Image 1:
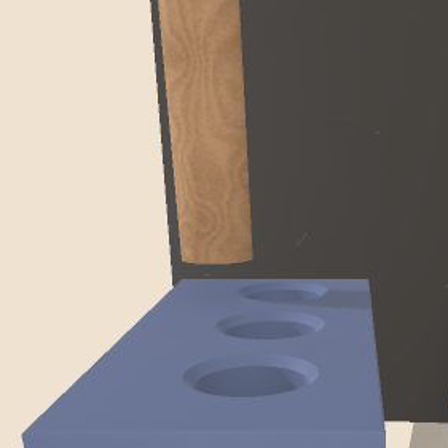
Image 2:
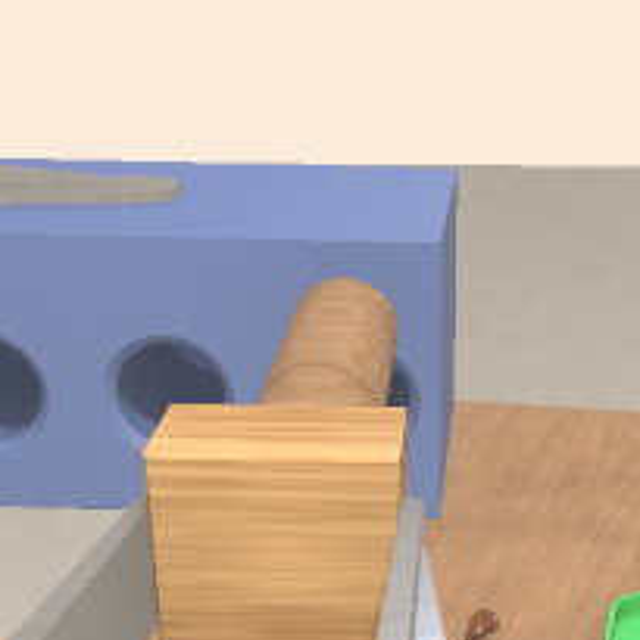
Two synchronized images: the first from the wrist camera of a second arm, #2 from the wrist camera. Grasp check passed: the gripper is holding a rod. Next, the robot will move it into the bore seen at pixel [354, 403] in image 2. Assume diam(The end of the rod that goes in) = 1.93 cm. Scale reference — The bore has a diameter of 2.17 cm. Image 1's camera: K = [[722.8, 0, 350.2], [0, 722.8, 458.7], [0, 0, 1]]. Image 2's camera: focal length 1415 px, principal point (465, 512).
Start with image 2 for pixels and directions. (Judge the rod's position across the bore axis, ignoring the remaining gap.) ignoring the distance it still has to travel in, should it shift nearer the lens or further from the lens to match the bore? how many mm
further from the lens, 16.7 mm
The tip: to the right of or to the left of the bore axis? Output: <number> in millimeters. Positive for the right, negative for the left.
-6.1
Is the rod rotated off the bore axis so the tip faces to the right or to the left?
left
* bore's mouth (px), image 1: (283, 290)
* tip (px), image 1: (217, 258)
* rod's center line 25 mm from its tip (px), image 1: (210, 160)
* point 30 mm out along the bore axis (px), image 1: (278, 176)
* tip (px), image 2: (345, 329)
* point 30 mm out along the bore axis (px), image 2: (335, 463)
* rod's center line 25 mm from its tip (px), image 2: (332, 374)
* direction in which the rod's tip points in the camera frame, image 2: [0.01, -0.42, 0.91]
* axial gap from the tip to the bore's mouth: 8.9 mm
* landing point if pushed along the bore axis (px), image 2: (350, 315)
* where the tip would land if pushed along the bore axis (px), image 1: (220, 291)
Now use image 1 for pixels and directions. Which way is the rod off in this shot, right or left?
It's off to the left.
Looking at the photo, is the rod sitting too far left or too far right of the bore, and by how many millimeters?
Too far left, 17.6 mm
